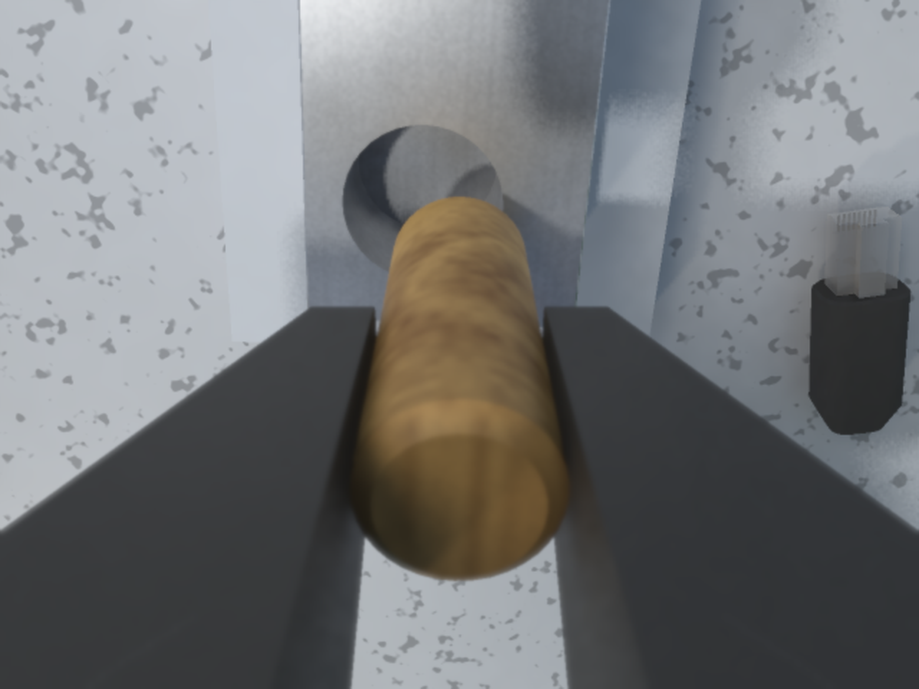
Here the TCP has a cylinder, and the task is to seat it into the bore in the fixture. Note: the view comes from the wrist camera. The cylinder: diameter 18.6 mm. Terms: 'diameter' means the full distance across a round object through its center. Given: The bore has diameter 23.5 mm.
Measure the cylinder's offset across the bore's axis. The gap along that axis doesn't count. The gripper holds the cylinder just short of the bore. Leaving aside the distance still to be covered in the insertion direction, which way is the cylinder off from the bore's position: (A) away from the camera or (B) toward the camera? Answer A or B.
A
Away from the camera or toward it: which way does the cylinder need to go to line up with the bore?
toward
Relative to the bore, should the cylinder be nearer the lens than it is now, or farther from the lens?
Nearer
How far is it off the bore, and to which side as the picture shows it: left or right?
5.7 mm to the right
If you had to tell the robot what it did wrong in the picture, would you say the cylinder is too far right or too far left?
I'd say it's too far right.
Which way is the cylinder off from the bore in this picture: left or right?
right
